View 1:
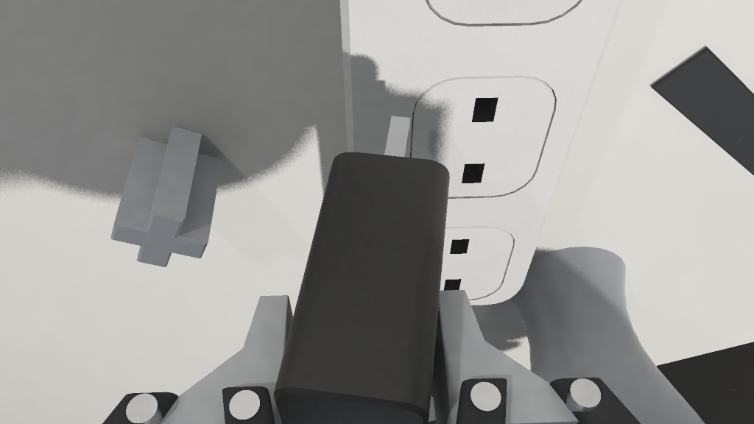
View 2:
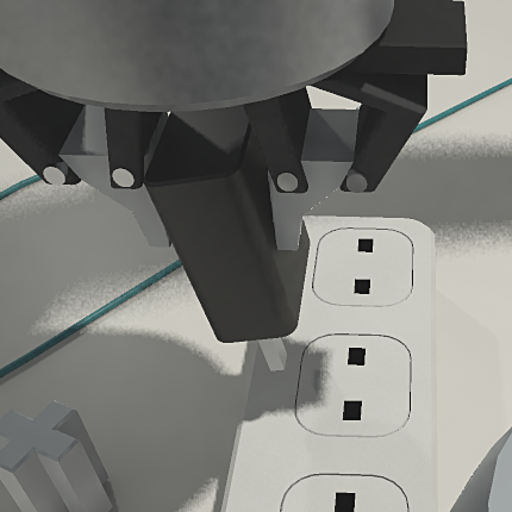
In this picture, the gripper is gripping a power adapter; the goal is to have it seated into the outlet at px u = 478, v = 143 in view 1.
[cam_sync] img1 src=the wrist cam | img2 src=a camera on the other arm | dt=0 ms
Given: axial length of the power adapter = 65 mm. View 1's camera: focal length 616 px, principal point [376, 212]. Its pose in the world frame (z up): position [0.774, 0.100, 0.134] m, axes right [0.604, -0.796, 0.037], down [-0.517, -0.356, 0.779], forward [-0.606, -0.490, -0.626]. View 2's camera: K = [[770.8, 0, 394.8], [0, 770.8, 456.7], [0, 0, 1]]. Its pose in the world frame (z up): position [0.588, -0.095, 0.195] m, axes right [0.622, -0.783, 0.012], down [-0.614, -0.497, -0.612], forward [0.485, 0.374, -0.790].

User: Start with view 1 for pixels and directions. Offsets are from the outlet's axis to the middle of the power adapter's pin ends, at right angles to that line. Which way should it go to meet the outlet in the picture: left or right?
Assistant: Right

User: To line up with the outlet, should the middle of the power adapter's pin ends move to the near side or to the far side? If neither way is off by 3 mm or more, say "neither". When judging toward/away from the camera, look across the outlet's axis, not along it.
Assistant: far side

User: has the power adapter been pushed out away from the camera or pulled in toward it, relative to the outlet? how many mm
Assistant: pulled in toward the camera, 10.1 mm

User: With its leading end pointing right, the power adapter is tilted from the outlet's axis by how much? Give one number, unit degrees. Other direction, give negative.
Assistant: 10

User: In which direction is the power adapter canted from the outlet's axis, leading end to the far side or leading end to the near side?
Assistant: far side

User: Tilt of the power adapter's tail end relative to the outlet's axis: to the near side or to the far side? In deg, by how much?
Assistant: 2° to the near side
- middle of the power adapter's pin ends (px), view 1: [399, 162]
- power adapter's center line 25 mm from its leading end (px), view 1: [384, 251]
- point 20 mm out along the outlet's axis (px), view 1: [490, 205]
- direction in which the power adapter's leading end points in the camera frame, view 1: [0.14, -0.77, 0.62]
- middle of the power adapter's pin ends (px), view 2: [283, 336]
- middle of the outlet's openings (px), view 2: [354, 382]
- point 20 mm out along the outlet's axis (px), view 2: [352, 333]
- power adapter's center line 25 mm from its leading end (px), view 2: [258, 268]
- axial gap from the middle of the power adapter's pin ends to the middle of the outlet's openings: 11.7 mm
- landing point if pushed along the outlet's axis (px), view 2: [287, 365]
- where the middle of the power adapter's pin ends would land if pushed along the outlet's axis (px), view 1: [396, 126]

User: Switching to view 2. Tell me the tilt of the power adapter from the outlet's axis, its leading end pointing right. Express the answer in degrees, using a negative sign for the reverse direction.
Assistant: 10

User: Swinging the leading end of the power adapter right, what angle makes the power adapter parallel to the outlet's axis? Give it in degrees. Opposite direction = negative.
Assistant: -10
